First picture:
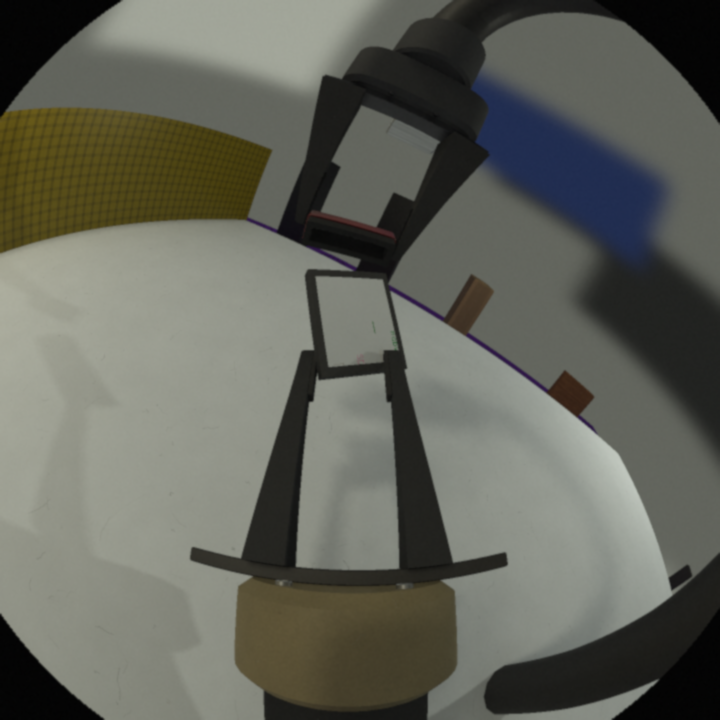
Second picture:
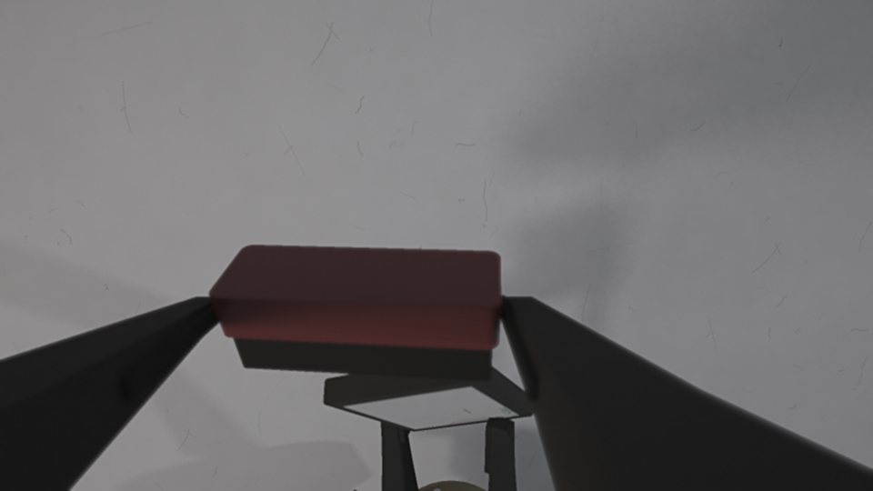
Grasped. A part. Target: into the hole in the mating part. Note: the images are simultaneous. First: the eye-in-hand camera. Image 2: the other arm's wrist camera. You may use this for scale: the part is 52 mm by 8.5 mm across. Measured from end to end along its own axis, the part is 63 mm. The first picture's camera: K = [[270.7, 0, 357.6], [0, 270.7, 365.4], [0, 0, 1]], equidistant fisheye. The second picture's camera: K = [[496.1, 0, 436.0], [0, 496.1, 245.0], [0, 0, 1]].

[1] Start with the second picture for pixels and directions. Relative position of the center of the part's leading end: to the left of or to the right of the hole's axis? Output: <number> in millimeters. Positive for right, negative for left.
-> 5.7
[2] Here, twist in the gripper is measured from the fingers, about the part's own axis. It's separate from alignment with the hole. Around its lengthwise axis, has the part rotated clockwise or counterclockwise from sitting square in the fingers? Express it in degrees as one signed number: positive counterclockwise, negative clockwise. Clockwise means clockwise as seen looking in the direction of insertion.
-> -23
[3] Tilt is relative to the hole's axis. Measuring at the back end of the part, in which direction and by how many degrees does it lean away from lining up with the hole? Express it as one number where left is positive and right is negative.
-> -26°
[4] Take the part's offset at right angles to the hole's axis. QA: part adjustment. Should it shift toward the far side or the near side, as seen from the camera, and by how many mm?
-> Near side, 9.6 mm
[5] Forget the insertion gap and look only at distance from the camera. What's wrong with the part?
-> Too far from the camera.
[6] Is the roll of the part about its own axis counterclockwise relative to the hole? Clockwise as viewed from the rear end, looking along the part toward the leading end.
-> no
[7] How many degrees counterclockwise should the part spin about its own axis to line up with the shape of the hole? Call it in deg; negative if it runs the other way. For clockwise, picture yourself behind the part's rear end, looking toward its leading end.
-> 3
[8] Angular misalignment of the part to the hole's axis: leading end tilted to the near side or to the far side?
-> near side
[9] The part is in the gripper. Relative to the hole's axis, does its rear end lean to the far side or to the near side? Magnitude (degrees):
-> far side, 23°
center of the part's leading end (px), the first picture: (347, 274)
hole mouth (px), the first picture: (348, 243)
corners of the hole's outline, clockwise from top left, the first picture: (311, 227), (388, 248), (383, 260), (308, 240)
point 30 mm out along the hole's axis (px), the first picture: (347, 261)
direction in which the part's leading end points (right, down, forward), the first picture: [-0.17, -0.97, 0.18]
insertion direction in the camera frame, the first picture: [0.00, -0.72, 0.69]
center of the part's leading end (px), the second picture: (396, 379)
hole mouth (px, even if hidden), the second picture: (370, 347)
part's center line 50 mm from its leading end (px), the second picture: (457, 408)
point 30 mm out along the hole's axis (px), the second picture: (382, 421)
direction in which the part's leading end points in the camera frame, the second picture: [-0.40, -0.44, -0.81]
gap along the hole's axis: 24.3 mm
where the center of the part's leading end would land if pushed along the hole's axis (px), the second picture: (388, 319)
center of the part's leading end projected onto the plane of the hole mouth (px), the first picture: (348, 258)
